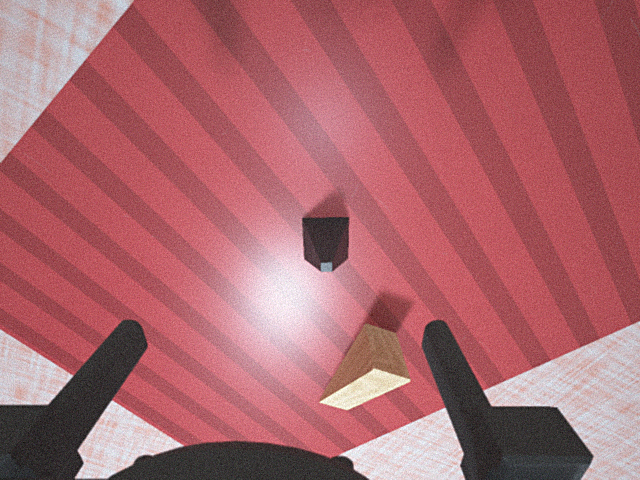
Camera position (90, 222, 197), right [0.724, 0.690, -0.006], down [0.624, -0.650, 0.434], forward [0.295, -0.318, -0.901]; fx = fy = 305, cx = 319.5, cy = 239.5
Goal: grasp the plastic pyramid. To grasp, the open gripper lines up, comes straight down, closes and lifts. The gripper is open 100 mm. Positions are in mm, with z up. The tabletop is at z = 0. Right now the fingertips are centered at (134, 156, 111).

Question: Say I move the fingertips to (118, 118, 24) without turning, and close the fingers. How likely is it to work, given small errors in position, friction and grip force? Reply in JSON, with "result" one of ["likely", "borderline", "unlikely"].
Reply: {"result": "unlikely"}
